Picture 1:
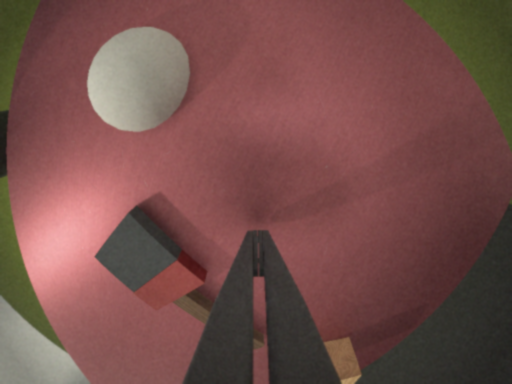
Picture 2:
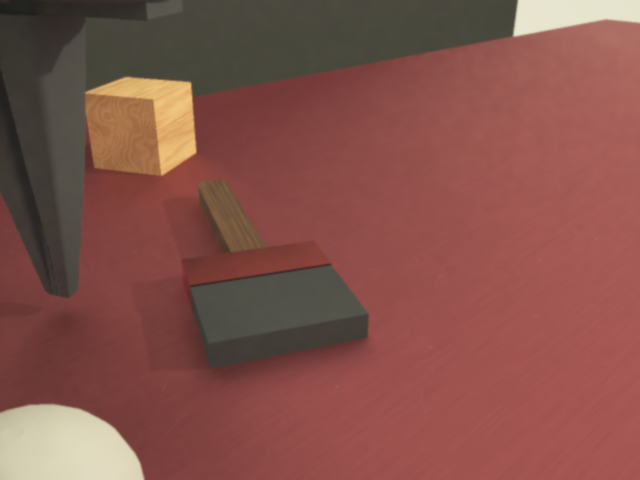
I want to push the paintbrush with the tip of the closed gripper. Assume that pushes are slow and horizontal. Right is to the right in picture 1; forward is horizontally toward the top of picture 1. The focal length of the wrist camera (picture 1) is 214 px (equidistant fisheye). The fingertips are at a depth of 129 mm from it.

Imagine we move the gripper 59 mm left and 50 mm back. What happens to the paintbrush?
It slides along with almost no turn.
